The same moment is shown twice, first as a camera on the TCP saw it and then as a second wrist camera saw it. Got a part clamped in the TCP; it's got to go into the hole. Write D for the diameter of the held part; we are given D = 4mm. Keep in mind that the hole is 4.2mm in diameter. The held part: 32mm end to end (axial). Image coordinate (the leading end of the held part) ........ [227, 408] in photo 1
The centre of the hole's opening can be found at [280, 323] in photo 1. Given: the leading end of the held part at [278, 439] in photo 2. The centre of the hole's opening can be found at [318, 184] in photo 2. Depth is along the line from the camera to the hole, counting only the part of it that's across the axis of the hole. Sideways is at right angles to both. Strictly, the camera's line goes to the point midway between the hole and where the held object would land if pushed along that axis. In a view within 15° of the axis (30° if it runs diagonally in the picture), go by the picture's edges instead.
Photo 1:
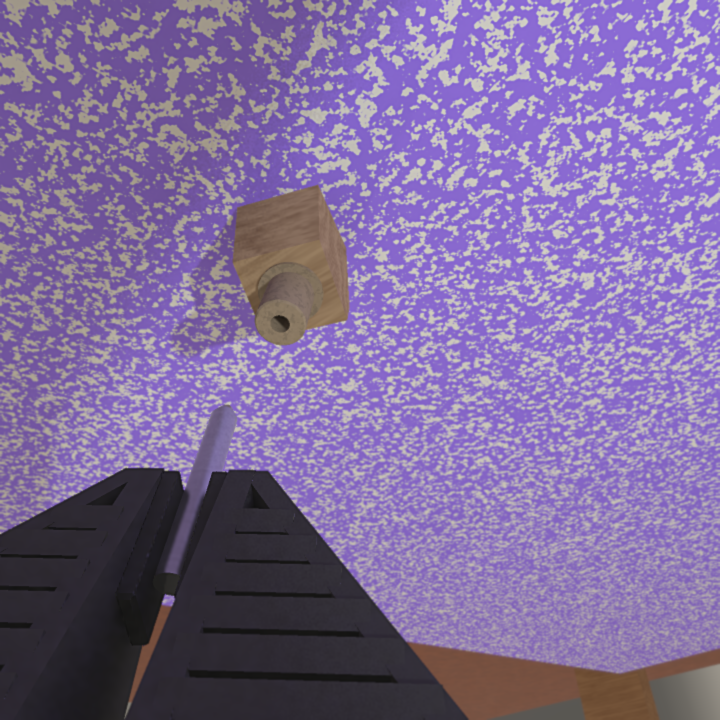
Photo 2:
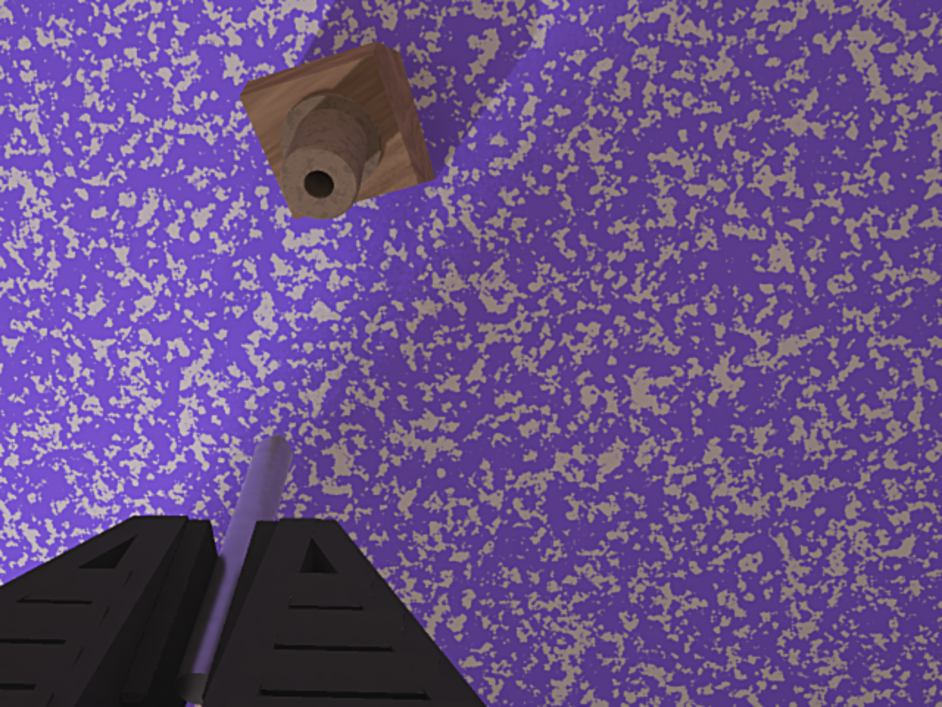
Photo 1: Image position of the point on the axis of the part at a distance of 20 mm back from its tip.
[196, 504]
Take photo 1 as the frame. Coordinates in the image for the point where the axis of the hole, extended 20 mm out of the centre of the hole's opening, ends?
[262, 374]
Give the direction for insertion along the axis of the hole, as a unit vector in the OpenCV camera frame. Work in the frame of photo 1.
[0.06, -0.53, 0.85]
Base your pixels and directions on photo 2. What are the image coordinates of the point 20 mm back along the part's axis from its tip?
[235, 576]
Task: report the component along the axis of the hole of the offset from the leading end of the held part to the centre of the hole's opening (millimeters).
44.0
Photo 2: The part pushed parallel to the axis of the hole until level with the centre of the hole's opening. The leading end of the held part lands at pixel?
[326, 245]
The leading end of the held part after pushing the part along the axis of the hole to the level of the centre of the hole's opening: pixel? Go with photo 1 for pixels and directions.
[276, 283]
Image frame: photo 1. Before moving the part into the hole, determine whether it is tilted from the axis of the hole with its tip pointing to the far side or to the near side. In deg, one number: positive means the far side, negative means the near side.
-0.8
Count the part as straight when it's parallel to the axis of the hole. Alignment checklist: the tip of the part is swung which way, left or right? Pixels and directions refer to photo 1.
left
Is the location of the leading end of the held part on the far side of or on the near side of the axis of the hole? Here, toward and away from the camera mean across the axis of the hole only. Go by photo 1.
Near side
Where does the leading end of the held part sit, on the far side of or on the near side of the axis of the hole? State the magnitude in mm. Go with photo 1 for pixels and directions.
8.8 mm to the near side
